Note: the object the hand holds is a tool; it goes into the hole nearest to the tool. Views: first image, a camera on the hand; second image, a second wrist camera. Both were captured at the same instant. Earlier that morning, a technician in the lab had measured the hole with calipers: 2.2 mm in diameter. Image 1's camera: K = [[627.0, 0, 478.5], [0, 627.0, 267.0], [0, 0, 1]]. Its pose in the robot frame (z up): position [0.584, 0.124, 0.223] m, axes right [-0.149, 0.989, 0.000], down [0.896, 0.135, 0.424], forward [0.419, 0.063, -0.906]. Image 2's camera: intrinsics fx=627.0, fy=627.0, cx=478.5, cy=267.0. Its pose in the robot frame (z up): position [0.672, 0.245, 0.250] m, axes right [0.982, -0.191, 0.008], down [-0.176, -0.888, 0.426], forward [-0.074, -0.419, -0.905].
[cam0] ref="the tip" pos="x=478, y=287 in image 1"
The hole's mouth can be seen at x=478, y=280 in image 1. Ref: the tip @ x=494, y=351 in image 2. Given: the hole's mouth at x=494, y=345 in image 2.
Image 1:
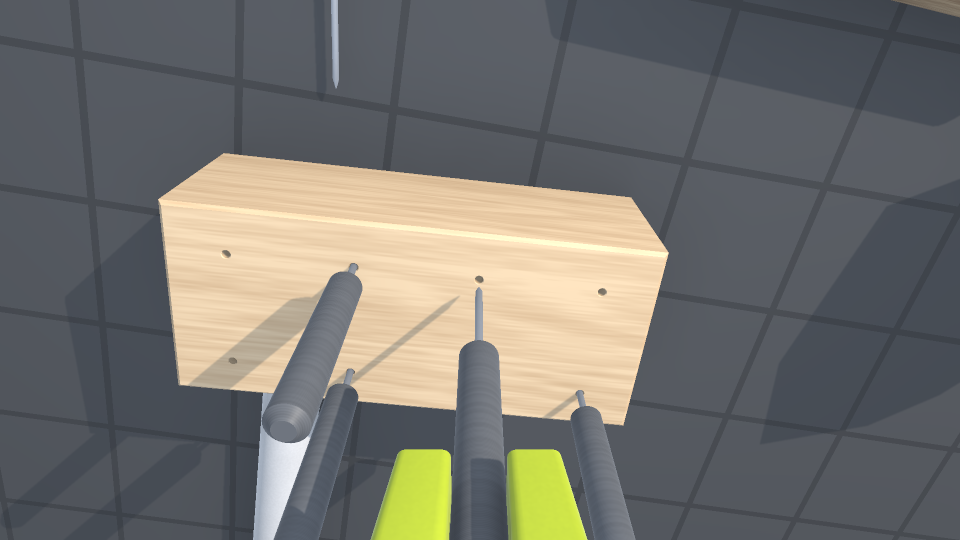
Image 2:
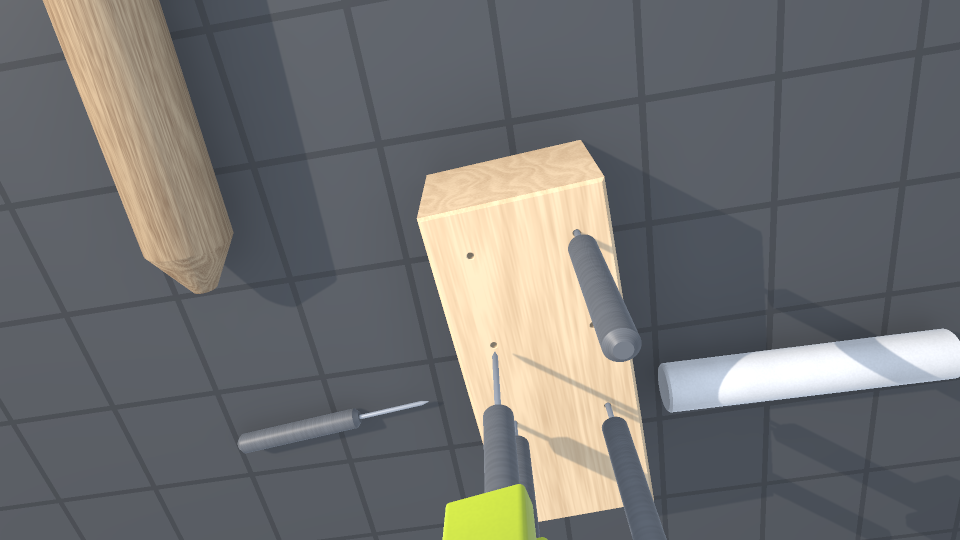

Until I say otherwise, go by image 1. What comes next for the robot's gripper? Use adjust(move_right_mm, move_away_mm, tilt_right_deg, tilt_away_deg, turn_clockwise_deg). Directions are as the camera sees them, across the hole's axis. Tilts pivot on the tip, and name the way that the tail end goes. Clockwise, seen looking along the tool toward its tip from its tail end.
adjust(0.0, -0.1, 0, 0, 0)
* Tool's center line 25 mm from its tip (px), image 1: x=478, y=337
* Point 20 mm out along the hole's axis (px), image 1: x=478, y=317
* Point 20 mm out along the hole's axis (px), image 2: x=496, y=381
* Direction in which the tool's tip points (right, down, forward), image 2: [-0.01, -0.43, 0.90]
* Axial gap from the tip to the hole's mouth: 4 mm
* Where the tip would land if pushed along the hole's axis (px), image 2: x=494, y=345
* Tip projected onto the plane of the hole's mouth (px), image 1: x=478, y=280

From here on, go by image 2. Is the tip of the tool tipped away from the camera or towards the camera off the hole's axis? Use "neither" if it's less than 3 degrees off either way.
neither
